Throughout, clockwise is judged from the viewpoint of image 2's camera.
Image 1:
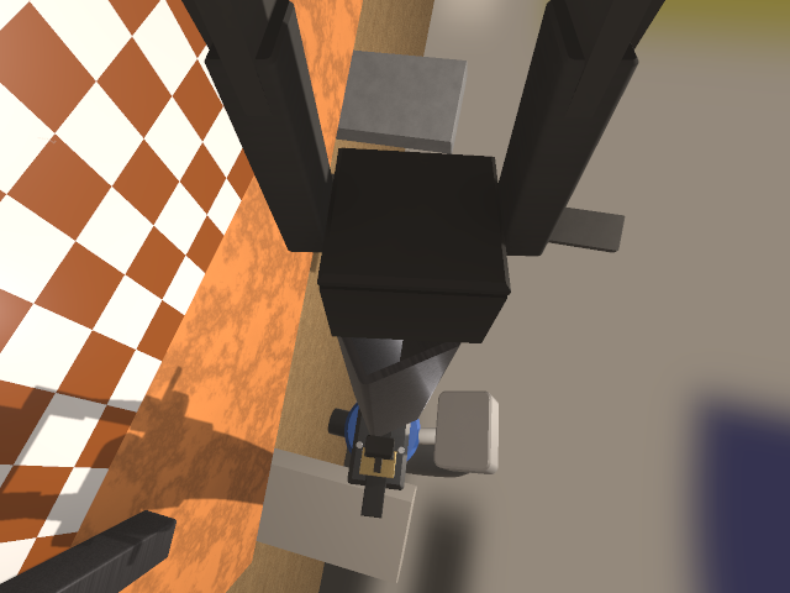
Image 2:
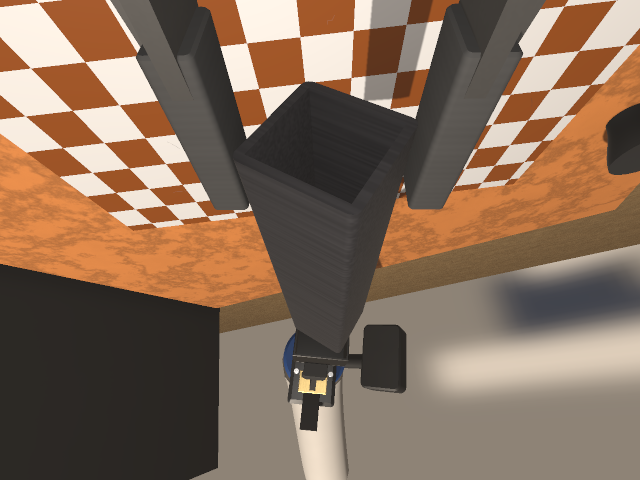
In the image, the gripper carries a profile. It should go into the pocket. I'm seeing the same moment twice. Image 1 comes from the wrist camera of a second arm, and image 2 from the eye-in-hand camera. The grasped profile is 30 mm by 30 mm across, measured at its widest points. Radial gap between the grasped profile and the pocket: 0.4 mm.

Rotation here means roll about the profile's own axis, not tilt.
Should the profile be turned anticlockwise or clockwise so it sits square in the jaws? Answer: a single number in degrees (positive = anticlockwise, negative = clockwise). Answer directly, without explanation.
+31
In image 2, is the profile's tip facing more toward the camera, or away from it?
away
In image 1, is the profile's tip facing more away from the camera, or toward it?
toward
